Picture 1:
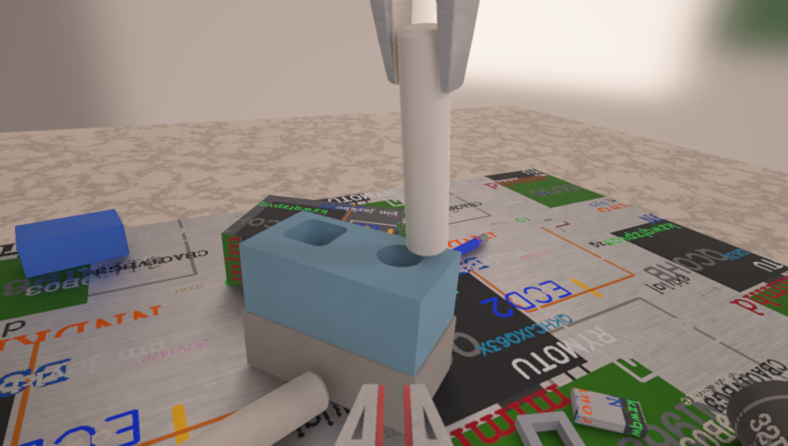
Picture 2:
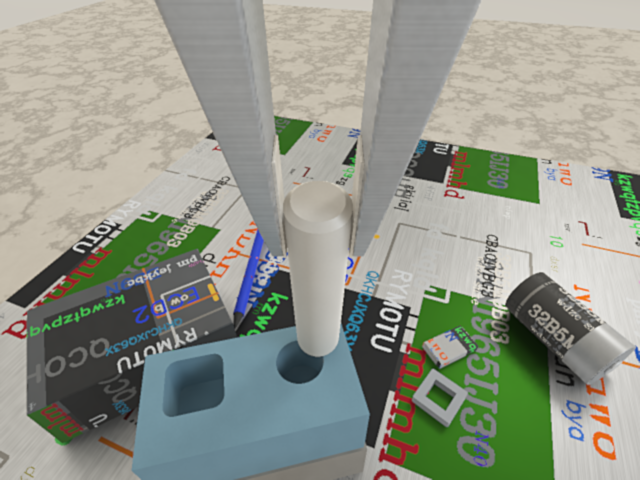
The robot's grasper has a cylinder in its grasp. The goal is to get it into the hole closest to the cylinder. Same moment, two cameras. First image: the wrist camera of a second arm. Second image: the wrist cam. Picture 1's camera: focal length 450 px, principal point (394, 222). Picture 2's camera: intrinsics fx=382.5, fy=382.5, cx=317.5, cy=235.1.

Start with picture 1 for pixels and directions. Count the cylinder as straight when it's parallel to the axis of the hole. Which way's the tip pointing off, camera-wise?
Away from the camera.

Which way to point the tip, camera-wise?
Toward the camera.

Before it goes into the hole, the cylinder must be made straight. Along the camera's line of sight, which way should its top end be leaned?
Away from the camera

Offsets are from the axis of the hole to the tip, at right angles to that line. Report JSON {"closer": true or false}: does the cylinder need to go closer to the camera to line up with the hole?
{"closer": true}

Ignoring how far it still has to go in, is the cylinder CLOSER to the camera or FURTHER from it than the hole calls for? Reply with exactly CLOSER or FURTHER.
FURTHER

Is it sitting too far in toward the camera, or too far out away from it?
Too far out away from it

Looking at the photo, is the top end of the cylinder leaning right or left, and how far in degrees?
Left, 5°

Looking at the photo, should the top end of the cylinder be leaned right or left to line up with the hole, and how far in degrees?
Right, 5°

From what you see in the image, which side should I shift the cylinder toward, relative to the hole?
The left

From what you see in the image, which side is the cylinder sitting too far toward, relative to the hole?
The right

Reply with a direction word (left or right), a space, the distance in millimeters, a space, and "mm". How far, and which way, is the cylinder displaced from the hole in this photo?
right 11.6 mm
